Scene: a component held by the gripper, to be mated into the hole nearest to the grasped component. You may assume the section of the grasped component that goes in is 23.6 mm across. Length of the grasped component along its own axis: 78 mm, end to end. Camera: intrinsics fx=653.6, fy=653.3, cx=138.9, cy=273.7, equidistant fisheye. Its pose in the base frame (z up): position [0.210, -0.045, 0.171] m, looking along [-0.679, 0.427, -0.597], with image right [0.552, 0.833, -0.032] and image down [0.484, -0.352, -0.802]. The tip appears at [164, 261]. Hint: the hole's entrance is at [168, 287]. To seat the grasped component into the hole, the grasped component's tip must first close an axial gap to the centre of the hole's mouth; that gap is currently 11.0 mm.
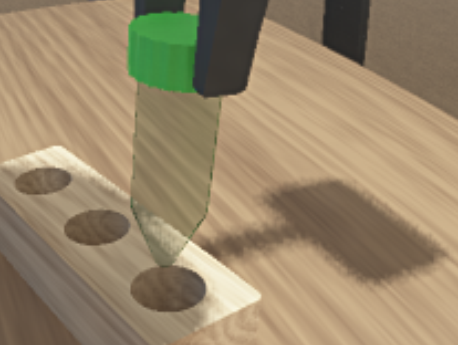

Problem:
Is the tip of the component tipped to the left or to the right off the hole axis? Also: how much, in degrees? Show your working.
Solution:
Tip at [164, 261]
50 mm back along its center line: [176, 122]
If it were straight, that would be at [162, 118]
The difference has a component of 14.7 px to the right
At about 3.53 px/mm, that's 14.7 / 3.53 = 4.2 mm
Its upper end leans asin(4.2 / 50) = 5° that way, so its tip points to the left
=> Left, 5°
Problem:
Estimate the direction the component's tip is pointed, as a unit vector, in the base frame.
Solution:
[-0.08, -0.05, -1.00]
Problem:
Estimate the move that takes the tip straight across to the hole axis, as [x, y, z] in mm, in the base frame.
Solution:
[0.5, 1.3, 0.0]
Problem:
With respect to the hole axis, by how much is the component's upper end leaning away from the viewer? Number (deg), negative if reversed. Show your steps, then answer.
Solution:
Tip at [164, 261]
50 mm back along its center line: [176, 122]
If it were straight, that would be at [162, 118]
The difference has a component of 2.7 px toward the viewer
At about 1.38 px/mm, that's 2.7 / 1.38 = 2.0 mm
Its upper end leans asin(2.0 / 50) = 2° that way, so its tip points away from the viewer
=> -2
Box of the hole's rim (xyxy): [130, 265, 206, 312]
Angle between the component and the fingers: 0°
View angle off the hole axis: 52°
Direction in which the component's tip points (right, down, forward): [-0.05, 0.78, 0.63]
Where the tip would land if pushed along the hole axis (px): [164, 288]
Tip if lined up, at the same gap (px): [168, 261]
